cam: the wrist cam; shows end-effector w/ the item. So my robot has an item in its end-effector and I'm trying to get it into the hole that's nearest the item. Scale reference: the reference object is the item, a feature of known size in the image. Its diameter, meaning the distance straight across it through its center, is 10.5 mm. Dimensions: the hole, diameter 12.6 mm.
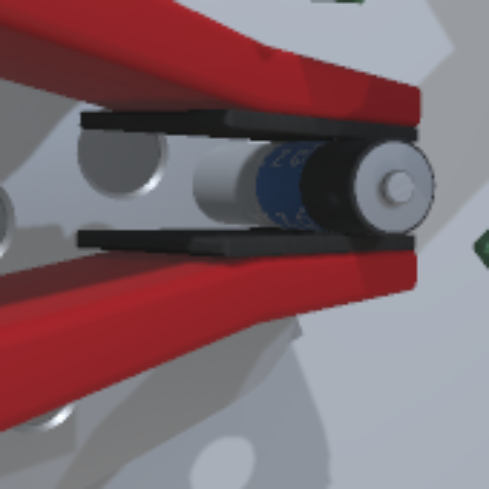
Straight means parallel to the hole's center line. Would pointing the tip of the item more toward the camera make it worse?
No

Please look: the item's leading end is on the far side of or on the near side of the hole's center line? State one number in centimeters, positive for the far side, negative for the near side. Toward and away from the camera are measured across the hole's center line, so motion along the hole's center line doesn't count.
0.38

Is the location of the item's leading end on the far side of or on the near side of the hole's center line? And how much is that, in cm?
far side, 0.38 cm

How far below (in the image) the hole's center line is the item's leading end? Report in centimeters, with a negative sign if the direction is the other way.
0.45

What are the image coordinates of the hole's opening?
[123, 151]

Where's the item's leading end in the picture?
[227, 184]

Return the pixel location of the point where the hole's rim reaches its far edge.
[162, 152]

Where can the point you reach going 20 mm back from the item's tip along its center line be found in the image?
[294, 185]

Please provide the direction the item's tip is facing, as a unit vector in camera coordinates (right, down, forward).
[-0.50, 0.00, 0.86]

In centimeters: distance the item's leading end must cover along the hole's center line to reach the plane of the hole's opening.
2.75 cm

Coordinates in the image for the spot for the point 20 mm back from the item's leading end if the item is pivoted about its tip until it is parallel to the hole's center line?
[300, 186]
